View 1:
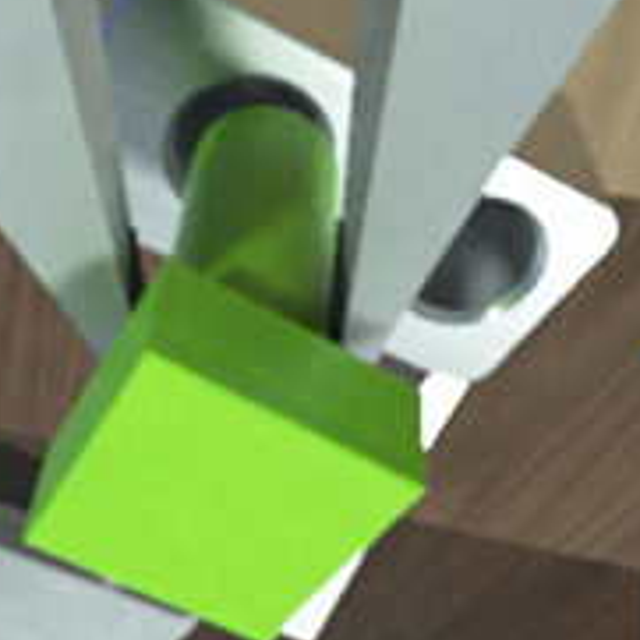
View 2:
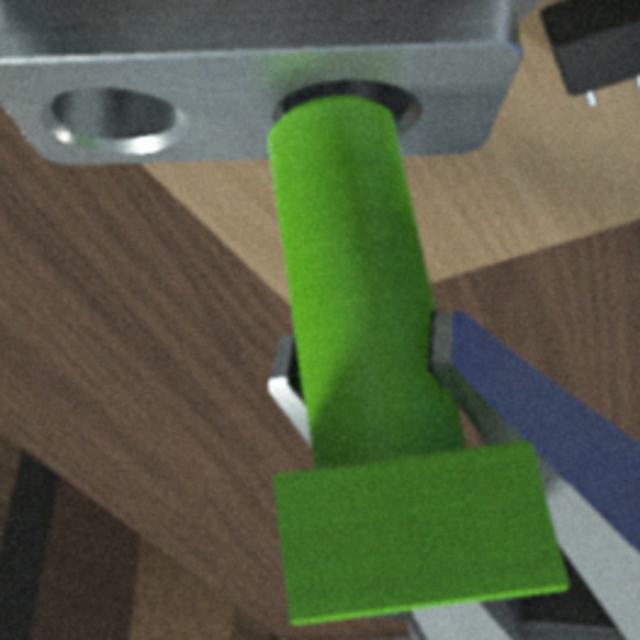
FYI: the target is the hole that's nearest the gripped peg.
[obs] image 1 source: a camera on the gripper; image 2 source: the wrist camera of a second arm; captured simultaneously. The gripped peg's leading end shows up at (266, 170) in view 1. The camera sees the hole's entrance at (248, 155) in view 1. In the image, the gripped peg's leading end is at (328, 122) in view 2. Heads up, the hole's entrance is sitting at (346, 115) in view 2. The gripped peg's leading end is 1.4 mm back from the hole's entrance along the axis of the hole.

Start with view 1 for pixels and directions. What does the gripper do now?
Tilt the gripped peg's back end 7° right and 3° away from the camera, pivoting on its tip. Shift the gripped peg 2.8 mm left and 2.1 mm toward the camera. Then guide it straight in.
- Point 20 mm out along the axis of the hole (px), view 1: (252, 228)
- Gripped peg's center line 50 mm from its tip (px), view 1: (237, 363)
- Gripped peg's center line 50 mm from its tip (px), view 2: (378, 392)
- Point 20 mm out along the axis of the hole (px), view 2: (351, 214)
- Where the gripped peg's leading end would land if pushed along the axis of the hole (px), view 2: (328, 115)
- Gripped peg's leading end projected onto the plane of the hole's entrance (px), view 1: (266, 165)
